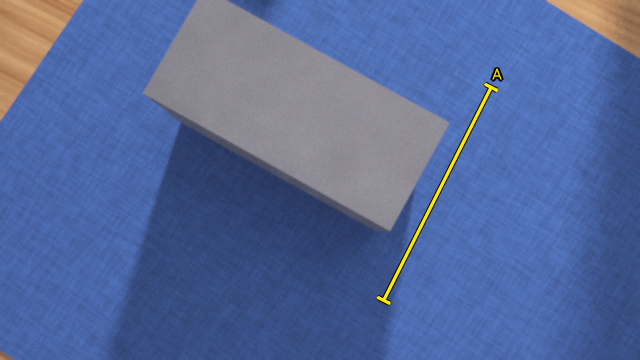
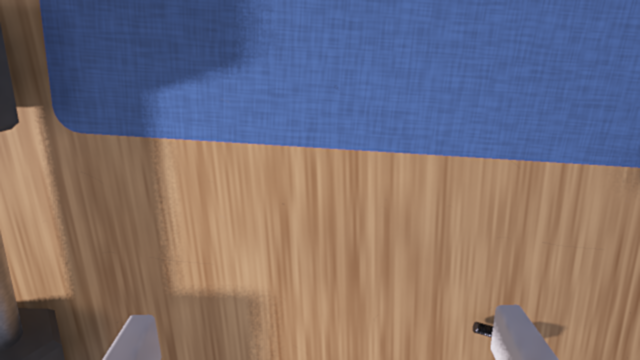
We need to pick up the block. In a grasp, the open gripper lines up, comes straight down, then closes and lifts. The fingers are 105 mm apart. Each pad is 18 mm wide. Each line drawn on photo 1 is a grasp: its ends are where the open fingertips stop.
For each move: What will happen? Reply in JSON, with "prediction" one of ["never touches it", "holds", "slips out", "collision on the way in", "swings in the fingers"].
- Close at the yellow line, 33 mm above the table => {"prediction": "never touches it"}
